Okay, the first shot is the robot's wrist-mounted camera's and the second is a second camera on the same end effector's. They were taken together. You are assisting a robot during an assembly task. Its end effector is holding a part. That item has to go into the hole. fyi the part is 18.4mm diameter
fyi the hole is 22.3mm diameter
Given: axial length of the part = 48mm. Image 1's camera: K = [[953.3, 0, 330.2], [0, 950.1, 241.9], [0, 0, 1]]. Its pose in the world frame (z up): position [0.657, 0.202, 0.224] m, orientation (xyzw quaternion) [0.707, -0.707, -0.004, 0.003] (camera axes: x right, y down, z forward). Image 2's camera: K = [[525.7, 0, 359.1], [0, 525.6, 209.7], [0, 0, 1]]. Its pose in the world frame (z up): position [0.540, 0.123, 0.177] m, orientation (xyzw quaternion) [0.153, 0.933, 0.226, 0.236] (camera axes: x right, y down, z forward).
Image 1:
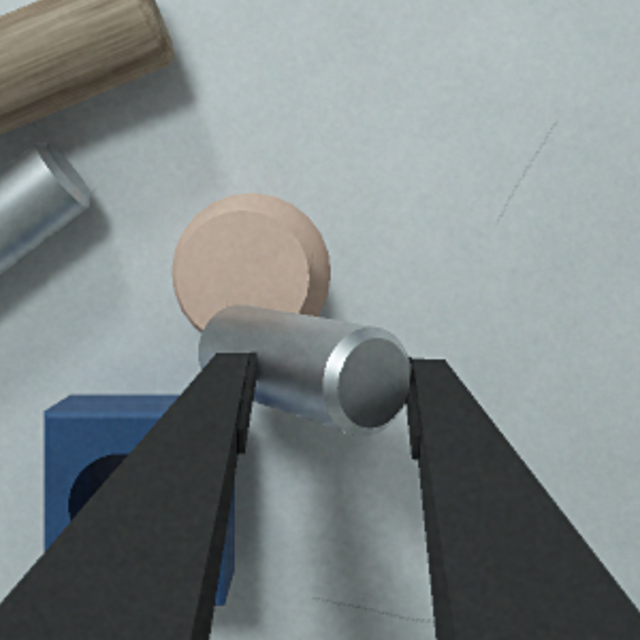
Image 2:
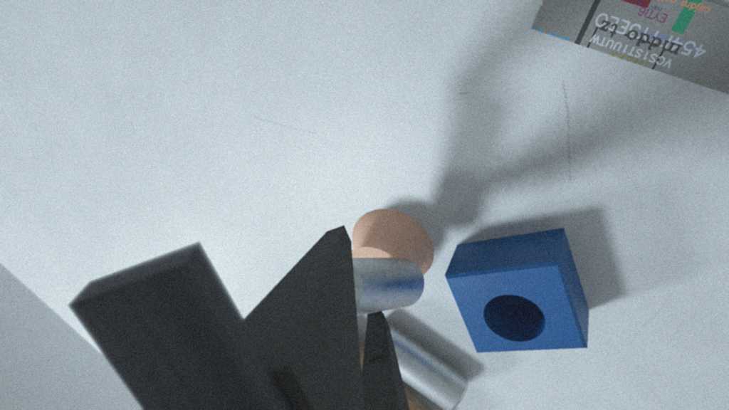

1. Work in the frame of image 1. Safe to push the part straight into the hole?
No. Swing the part's rear end 35° left, pivoting on its tip. Move the part 24.7 mm left and 34.2 mm toward the bottom of the picture. Then guide it straight in.
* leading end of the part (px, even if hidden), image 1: (234, 348)
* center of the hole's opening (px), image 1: (120, 505)
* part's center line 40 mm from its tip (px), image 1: (346, 375)
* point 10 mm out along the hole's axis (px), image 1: (109, 519)
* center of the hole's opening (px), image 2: (513, 318)
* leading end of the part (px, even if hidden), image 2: (403, 282)
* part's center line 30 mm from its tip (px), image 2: (364, 285)
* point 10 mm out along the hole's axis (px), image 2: (509, 337)
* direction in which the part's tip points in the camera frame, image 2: [0.51, 0.08, 0.86]
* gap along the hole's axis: 4.4 mm
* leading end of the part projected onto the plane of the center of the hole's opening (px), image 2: (407, 275)
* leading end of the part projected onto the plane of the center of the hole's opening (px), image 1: (236, 345)

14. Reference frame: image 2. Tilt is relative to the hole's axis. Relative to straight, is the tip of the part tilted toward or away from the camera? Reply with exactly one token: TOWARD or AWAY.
AWAY

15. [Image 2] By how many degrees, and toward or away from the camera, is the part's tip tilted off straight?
30 degrees, away from the camera.

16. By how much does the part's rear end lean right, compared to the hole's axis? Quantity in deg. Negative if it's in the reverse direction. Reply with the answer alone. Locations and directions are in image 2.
-17
